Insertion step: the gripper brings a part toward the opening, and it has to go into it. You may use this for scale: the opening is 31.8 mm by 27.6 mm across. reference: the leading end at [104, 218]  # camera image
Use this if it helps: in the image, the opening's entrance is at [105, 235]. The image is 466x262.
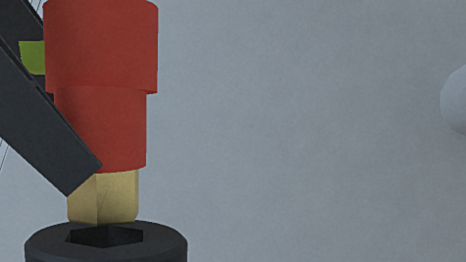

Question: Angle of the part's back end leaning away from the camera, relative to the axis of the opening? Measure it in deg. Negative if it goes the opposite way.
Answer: +3

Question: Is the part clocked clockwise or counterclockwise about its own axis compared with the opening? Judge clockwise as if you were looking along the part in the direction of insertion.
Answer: Clockwise

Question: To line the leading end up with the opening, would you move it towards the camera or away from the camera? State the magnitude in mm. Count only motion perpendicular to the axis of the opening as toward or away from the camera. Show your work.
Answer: Leading end at [104, 218], opening at [105, 235]
Gap along the axis ≈ 5.7 mm
Pushed straight in, it lands at [104, 234]
Its miss has a component of 1.6 px away from the camera
Scale that way ≈ 0.73 px/mm
Offset = 1.6 / 0.73 = 2.2 mm
Answer: Towards, 2.2 mm

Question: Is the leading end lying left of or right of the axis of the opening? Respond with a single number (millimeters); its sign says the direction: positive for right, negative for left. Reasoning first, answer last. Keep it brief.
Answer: Leading end at [104, 218], opening at [105, 235]
Gap along the axis ≈ 5.7 mm
Pushed straight in, it lands at [104, 234]
Its miss has a component of 0.9 px left
Scale that way ≈ 2.75 px/mm
Offset = 0.9 / 2.75 = 0.3 mm
Answer: -0.3

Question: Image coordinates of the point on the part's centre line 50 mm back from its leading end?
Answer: [102, 72]

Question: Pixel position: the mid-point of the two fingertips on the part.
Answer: [103, 163]

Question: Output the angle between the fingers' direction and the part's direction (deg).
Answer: 41°

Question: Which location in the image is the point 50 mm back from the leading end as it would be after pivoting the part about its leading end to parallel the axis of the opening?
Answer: [101, 72]

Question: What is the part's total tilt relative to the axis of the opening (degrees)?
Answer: 3°
